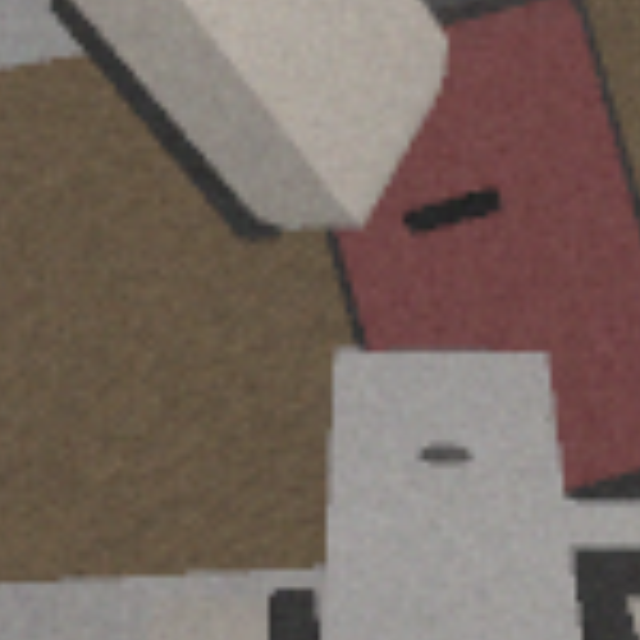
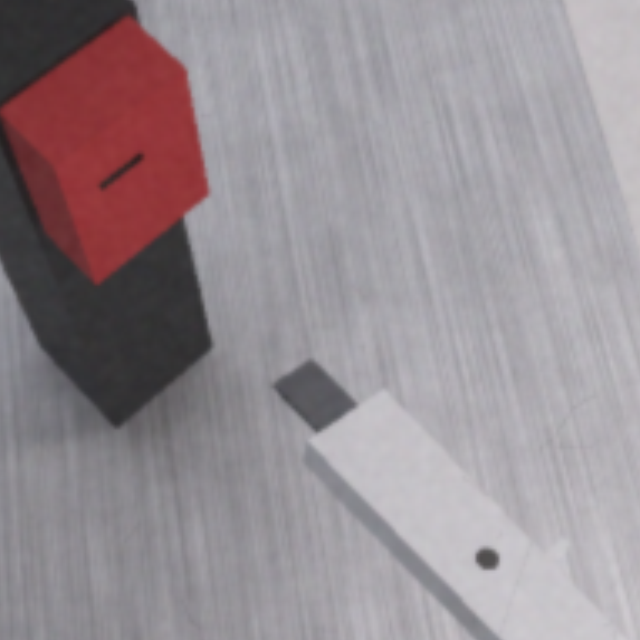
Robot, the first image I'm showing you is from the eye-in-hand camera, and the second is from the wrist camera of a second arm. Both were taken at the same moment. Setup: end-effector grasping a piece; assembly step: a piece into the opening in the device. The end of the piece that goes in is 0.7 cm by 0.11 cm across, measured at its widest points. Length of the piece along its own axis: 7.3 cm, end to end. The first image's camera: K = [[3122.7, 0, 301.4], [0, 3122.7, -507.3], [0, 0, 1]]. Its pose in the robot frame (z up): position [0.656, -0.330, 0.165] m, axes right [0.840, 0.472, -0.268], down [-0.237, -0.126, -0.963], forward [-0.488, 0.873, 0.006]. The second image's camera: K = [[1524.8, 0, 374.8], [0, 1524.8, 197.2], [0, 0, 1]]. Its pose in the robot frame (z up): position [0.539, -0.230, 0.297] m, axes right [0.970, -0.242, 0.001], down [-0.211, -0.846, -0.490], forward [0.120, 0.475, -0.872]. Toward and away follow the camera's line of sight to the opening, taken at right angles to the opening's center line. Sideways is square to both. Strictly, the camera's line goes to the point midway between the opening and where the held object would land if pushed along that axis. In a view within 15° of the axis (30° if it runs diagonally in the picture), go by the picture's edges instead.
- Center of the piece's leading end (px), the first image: (439,356)
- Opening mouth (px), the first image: (453,211)
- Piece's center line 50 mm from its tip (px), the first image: (447,571)
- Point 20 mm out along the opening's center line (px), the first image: (469,271)
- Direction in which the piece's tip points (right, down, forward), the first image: [0.04, 0.06, 1.00]
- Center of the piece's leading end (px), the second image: (292,372)
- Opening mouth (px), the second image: (121,171)
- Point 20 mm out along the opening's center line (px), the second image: (212,260)
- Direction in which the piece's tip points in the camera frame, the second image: [-0.67, -0.62, 0.41]
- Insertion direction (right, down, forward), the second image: [-0.69, -0.63, 0.35]
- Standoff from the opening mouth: 40.1 mm
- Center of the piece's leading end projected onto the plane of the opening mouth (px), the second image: (103,185)
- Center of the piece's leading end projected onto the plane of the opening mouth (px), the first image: (412,222)
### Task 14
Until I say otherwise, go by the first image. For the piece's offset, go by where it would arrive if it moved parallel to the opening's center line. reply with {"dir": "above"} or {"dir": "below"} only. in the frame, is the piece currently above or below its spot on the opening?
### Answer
{"dir": "below"}
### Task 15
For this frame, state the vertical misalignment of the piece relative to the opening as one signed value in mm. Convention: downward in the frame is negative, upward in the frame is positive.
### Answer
-0.9 mm
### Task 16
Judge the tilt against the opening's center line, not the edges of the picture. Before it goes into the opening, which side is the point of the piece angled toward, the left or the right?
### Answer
It's angled toward the right.
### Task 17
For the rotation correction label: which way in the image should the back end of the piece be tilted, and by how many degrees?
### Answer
Right, 3°
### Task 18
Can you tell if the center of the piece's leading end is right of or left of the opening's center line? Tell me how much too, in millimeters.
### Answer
Left, 3.3 mm
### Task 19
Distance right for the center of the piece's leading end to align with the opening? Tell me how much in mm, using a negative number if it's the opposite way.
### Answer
3.3
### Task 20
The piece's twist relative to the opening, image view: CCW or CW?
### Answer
CW
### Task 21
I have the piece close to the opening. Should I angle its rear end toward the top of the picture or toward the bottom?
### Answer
Bottom
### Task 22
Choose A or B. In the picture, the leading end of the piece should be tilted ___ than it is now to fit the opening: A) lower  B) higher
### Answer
B
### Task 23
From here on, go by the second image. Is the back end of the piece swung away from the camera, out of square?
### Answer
No
